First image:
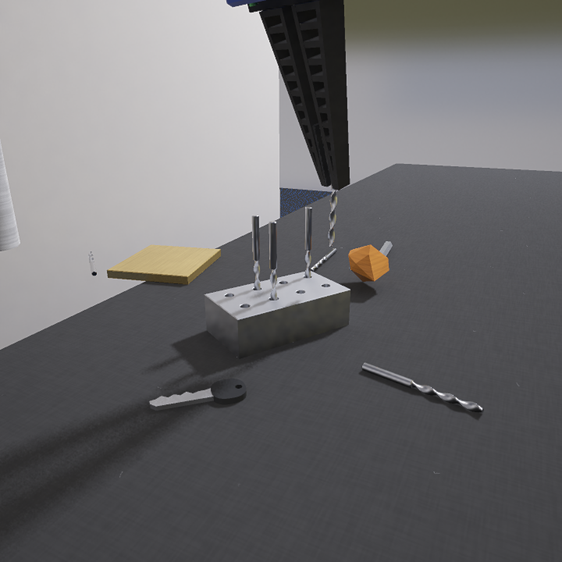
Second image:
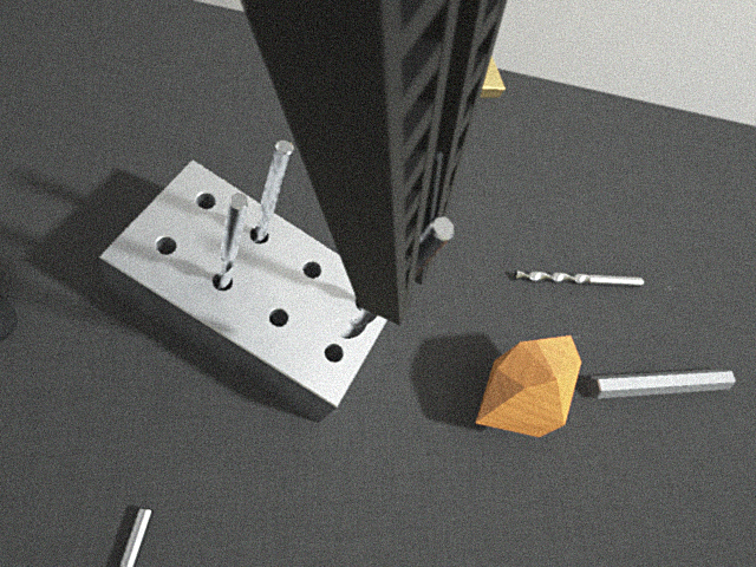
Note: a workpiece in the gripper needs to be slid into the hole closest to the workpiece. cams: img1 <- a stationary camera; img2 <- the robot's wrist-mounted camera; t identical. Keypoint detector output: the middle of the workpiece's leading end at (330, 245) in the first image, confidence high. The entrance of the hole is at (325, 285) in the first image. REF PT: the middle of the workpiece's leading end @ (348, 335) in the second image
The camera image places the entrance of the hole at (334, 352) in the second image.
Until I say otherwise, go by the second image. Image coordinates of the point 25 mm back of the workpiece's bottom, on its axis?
(372, 307)
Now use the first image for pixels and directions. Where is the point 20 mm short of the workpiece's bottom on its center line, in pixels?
(332, 217)
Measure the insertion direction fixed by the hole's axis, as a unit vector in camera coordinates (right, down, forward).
[0.01, 0.94, 0.35]
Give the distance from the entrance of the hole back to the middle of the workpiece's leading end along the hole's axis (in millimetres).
31.2
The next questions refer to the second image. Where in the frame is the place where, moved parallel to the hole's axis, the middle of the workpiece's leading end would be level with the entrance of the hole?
(323, 364)
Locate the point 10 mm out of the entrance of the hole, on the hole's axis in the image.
(341, 343)
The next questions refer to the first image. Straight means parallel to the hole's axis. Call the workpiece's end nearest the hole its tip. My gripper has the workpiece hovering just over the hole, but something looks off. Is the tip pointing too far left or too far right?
Too far left.
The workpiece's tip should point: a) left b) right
b
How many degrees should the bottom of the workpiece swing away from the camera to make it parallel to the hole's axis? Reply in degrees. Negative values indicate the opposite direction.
-1.7
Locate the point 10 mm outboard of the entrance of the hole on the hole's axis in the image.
(326, 272)
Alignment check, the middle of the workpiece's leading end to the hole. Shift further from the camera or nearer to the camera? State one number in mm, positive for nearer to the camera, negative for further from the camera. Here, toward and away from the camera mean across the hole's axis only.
-4.9
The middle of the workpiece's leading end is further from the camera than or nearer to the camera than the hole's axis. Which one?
nearer
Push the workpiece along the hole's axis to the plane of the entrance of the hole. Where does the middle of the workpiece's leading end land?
(329, 288)
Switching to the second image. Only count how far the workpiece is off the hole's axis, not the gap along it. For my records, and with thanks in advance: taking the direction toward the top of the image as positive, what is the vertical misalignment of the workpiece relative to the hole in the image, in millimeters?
-4.4 mm
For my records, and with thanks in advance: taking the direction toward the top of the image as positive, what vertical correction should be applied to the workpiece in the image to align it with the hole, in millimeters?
+4.4 mm
